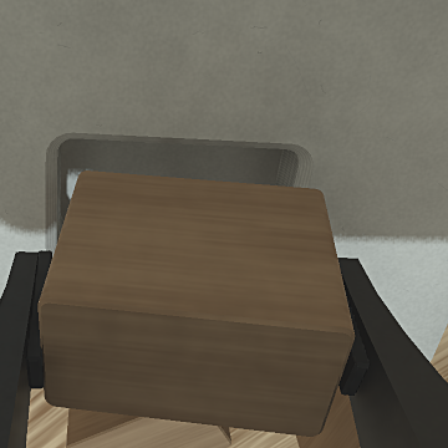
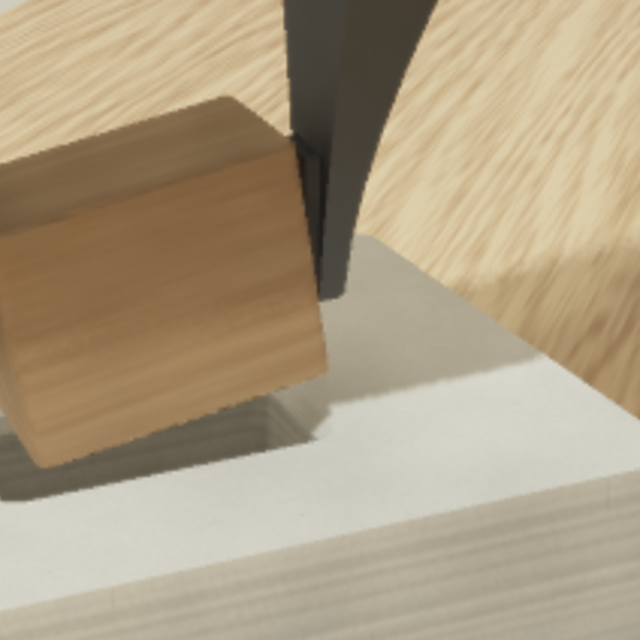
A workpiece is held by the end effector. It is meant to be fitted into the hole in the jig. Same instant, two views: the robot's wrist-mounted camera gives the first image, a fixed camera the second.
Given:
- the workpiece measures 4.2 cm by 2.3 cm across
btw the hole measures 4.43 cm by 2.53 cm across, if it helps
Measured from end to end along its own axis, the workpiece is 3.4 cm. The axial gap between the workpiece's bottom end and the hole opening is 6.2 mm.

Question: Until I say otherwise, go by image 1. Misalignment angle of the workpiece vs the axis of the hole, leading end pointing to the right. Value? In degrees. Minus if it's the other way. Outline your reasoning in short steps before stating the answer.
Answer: Leading end at (193, 231)
30 mm back along its center line: (186, 353)
If it were straight, that would be at (214, 342)
The difference has a component of 28.9 px to the left
At about 6.95 px/mm, that's 28.9 / 6.95 = 4.2 mm
Its rear end leans asin(4.2 / 30) = 8° that way, so its leading end points to the right
Answer: 8

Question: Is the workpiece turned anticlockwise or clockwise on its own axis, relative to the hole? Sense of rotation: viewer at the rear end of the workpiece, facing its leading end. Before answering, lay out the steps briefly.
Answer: Across its leading end, its midline runs from (81, 221) to (308, 241)
Matched to the hole, that would run from (81, 218) to (307, 245)
So it's rolled about 2° anticlockwise
Answer: anticlockwise

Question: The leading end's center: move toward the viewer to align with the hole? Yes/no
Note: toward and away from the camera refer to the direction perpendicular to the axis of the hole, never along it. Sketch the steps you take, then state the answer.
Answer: Image 1: leading end at (193, 231), hole at (173, 209)
Image 2: leading end at (160, 387), hole at (141, 431)
Let g be the gap along the axis, d the offset away from image 1's camera, and s the offset to the right in image 1
s ≈ 2.9 mm
In image 1 it looks 4.4 mm out along the axis: 0.51 g + 0.86 d - 0.02 s = 4.4
In image 2 it looks 5.7 mm out along the axis: 0.92 g - 0.35 d + 0.19 s = 5.7
Solving: g = 6.2 mm, d = 1.5 mm
Answer: yes

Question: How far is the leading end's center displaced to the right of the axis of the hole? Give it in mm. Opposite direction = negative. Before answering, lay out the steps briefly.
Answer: Leading end at (193, 231), hole at (173, 209)
Gap along the axis ≈ 6.2 mm
Pushed straight in, it lands at (189, 214)
Its miss has a component of 15.3 px to the right
Scale that way ≈ 5.34 px/mm
Offset = 15.3 / 5.34 = 2.9 mm
Answer: 2.9

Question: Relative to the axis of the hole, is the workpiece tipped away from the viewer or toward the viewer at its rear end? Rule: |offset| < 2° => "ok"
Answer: away

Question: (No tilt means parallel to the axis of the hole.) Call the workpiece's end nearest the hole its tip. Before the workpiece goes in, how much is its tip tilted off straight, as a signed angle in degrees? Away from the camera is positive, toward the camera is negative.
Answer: -3°

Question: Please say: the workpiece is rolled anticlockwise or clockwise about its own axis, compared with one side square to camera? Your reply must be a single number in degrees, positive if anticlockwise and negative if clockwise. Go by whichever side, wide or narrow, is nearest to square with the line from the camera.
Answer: -3
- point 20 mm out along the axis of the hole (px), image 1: (182, 271)
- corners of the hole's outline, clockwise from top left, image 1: (57, 142), (305, 155), (277, 270), (55, 259)
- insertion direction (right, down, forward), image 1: [0.02, -0.55, 0.83]
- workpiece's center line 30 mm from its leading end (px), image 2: (119, 189)
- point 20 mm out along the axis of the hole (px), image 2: (127, 295)
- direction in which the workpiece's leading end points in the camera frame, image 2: [0.19, 0.86, 0.47]
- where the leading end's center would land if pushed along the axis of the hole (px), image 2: (164, 428)
